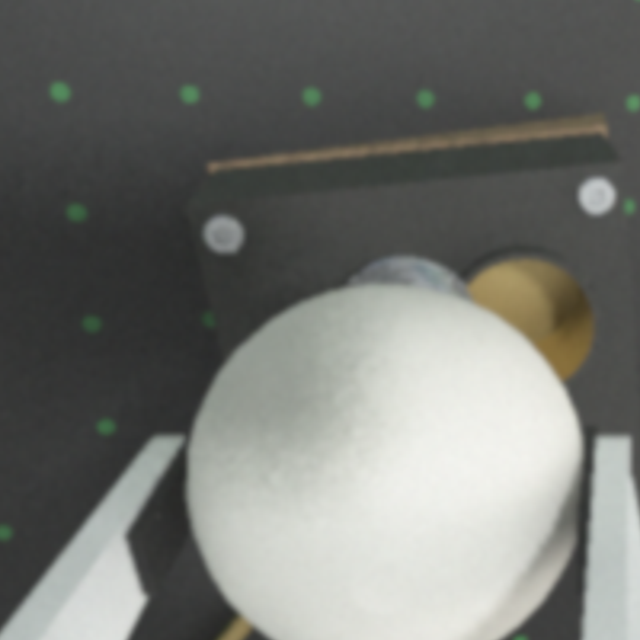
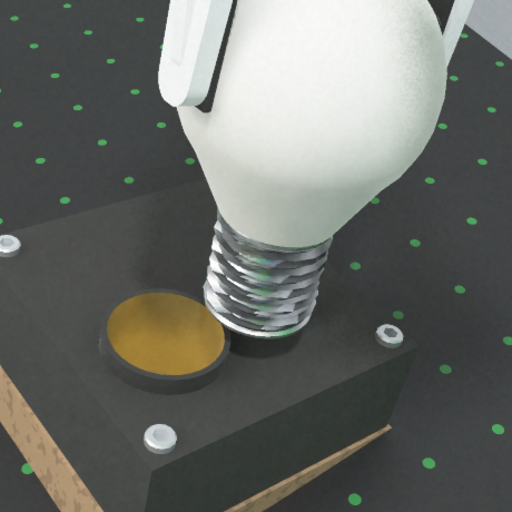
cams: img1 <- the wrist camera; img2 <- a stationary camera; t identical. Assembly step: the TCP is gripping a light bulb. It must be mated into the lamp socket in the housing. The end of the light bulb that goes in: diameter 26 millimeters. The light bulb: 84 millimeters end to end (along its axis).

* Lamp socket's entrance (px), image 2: (166, 332)
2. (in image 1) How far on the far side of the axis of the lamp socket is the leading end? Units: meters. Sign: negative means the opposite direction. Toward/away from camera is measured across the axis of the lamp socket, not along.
-0.0041
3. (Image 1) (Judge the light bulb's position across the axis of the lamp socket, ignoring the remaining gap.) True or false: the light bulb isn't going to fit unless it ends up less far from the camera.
False
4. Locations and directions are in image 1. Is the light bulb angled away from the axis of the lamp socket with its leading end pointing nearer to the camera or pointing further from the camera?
Nearer
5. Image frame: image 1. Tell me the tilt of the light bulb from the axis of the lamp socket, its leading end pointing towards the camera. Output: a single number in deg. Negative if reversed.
+2.5
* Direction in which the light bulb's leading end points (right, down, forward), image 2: [-0.16, 0.79, 0.59]
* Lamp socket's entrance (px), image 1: (524, 328)
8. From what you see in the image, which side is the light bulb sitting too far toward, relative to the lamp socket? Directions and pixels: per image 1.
The left
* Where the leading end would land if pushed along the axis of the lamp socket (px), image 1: (408, 313)
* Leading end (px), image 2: (257, 304)
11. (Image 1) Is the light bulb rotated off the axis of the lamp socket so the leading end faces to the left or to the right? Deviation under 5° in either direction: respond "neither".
neither
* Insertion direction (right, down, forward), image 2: [-0.17, 0.76, 0.62]
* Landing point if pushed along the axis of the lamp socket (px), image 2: (253, 318)
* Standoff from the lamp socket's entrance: 0.0044 m
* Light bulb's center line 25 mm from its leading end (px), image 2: (277, 215)
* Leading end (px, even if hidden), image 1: (407, 321)
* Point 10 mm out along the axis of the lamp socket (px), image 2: (172, 298)
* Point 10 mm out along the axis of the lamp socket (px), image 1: (528, 346)
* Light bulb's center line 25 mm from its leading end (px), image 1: (402, 379)
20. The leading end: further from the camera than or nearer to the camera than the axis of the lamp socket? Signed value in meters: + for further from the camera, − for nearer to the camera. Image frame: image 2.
+0.0105
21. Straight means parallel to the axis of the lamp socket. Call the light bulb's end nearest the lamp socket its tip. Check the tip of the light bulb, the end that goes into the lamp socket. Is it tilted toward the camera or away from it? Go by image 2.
Toward the camera
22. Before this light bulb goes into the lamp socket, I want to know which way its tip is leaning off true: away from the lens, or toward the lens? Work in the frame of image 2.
Toward the lens
